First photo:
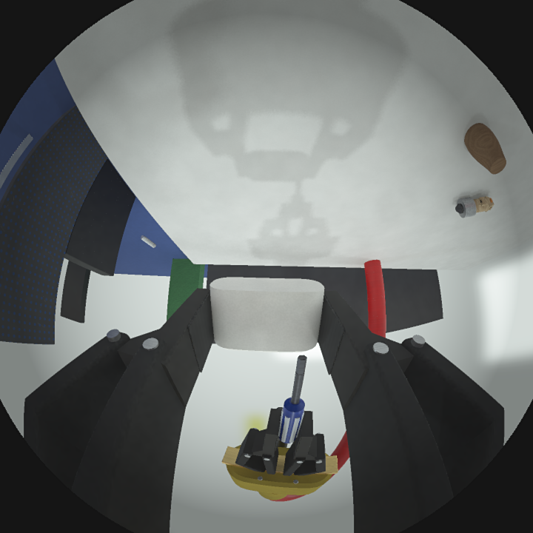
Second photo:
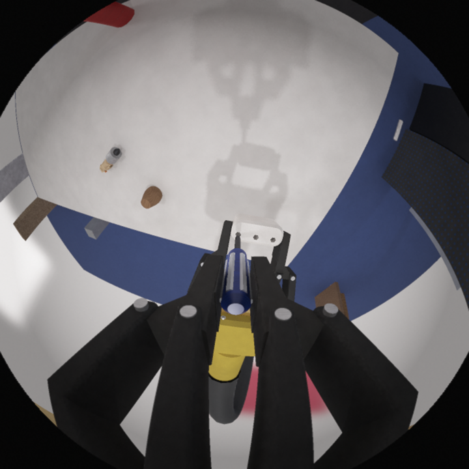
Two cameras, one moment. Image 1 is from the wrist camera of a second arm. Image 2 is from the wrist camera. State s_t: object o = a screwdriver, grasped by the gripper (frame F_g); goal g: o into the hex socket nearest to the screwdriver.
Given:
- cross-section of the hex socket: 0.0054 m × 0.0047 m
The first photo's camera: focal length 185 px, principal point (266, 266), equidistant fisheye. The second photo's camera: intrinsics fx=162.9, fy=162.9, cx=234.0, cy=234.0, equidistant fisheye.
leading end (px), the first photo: (302, 356)
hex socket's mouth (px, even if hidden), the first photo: (303, 346)
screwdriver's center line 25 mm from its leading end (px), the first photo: (296, 390)
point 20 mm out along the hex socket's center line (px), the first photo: (298, 376)
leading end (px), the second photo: (237, 237)
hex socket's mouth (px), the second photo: (238, 234)
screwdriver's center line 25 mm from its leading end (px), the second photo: (237, 249)
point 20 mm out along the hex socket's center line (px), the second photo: (237, 242)
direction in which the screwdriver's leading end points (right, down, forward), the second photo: [0.03, -0.31, 0.95]
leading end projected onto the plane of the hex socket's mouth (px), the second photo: (237, 235)
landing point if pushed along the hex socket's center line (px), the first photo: (303, 347)

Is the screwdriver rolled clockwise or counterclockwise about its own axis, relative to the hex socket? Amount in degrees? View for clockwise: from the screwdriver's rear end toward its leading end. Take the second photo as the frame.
Unclear from this view: probably between 24° clockwise and 18° counterclockwise. A closer look or another angle would help.
